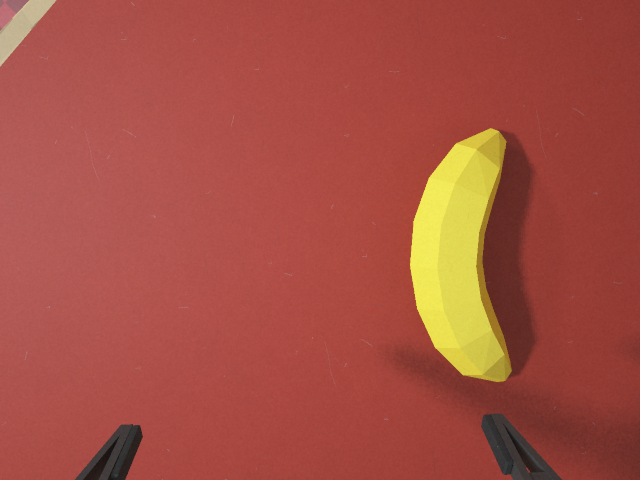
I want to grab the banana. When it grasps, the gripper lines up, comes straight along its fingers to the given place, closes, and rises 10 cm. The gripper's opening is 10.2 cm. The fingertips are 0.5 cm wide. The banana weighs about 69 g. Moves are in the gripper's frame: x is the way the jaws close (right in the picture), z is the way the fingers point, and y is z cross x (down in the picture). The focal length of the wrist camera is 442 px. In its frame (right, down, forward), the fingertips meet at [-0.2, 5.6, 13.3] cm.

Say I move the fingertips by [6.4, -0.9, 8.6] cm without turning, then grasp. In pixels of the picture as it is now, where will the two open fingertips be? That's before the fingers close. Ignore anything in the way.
[337, 265] and [551, 260]

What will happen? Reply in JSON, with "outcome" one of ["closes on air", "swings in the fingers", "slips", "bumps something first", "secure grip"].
{"outcome": "secure grip"}
